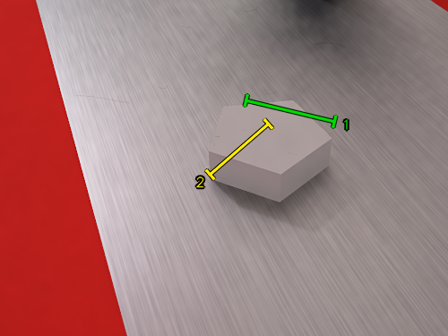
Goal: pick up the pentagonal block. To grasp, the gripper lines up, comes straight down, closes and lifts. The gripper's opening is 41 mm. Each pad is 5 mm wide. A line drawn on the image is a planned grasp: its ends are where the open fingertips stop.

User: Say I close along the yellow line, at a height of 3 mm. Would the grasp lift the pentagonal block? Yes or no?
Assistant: No
